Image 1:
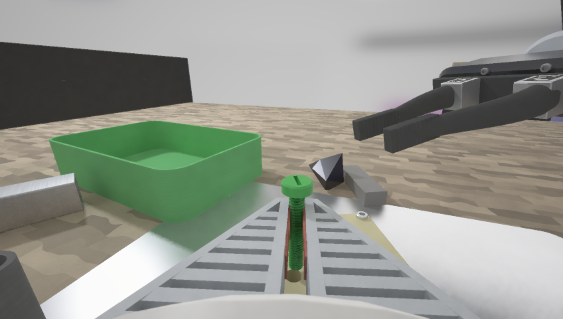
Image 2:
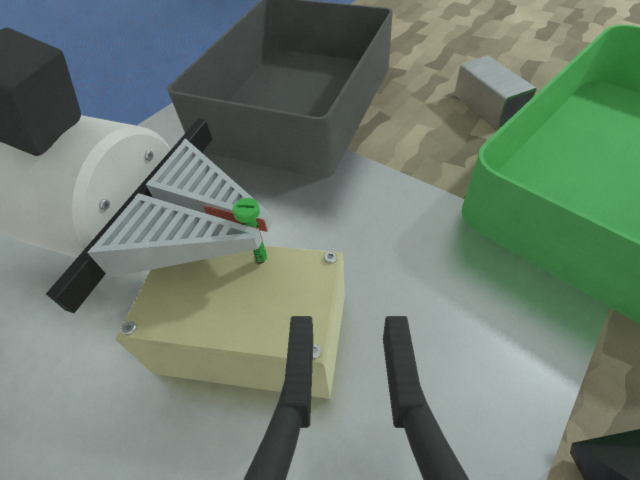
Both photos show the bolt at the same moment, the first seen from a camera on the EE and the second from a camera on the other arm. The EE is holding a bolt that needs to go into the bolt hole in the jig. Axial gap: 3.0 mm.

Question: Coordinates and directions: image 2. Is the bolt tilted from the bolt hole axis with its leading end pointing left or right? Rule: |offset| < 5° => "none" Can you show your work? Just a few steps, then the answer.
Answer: Leading end at (261, 257)
30 mm back along its center line: (249, 218)
If it were straight, that would be at (249, 218)
The difference has a component of 0.0 px left
At about 2.28 px/mm, that's 0.0 / 2.28 = 0.0 mm
Its top leans asin(0.0 / 30) = 0° that way
=> none

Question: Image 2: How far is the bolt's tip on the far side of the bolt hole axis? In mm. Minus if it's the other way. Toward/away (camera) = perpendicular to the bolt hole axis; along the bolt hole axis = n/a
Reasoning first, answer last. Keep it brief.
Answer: Image 2: leading end at (261, 257), bolt hole at (259, 258)
Image 1: leading end at (295, 265), bolt hole at (293, 275)
Let g be the gap along the axis, d the offset away from image 2's camera, and s the offset to the right in image 2
s ≈ 1.3 mm
In image 2 it looks 0.2 mm out along the axis: 0.61 g + 0.8 d = 0.2
In image 1 it looks 3.7 mm out along the axis: 0.7 g - 0.45 d + 0.56 s = 3.7
Solving: g = 3.0 mm, d = -2.0 mm
=> -2.0
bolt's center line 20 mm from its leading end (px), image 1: (296, 223)
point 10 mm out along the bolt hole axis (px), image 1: (293, 255)
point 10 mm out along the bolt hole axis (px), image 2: (255, 247)
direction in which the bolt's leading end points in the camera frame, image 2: [0.06, 0.62, 0.78]
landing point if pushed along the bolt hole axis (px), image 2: (262, 261)
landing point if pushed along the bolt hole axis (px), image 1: (295, 271)
